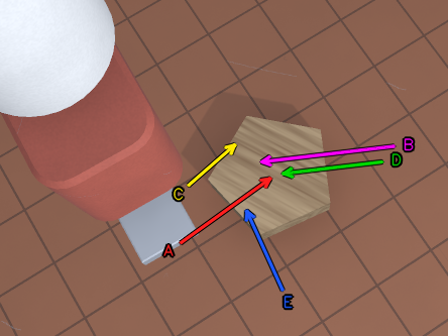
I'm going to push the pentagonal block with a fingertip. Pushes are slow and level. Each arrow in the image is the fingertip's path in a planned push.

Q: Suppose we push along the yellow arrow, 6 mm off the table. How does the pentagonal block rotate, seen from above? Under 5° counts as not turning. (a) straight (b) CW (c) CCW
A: b
